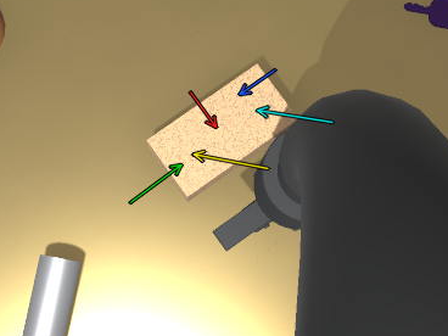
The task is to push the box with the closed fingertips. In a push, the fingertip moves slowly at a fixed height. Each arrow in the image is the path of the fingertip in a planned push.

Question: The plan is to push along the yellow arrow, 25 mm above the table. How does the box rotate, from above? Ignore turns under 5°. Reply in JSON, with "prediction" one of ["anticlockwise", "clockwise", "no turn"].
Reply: {"prediction": "clockwise"}
